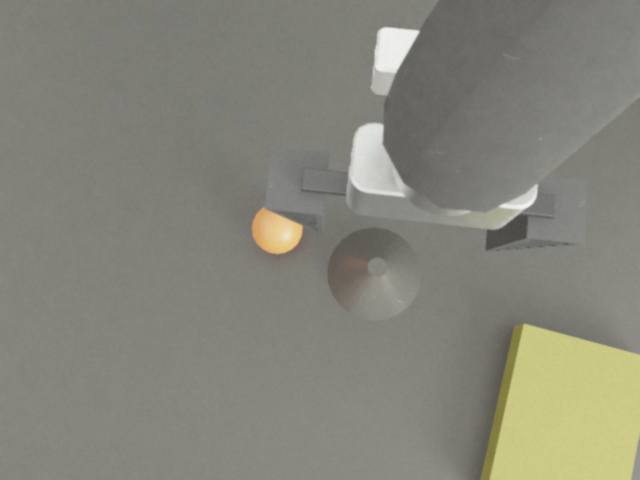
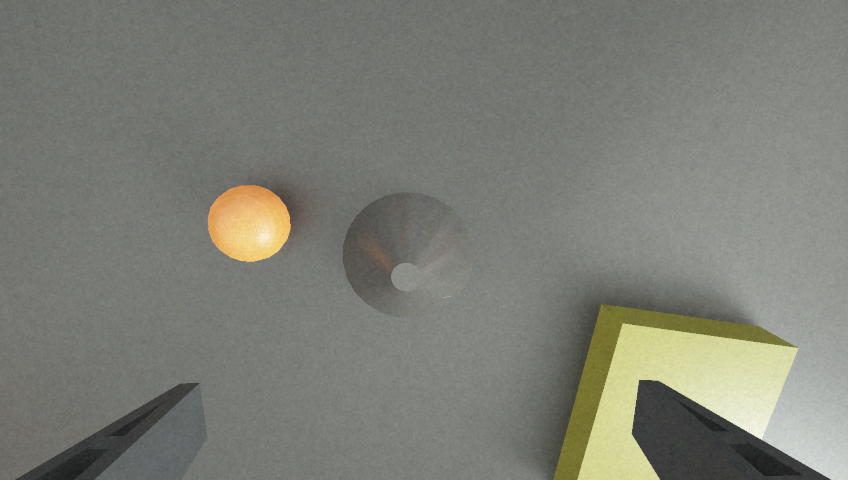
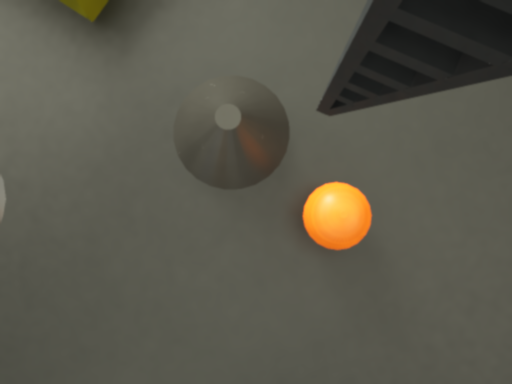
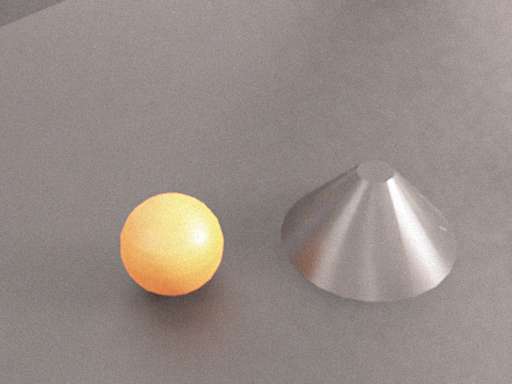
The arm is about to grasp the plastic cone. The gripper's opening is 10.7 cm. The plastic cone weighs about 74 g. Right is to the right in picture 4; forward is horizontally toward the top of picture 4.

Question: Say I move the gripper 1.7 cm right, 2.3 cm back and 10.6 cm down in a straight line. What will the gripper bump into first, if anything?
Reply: Nothing
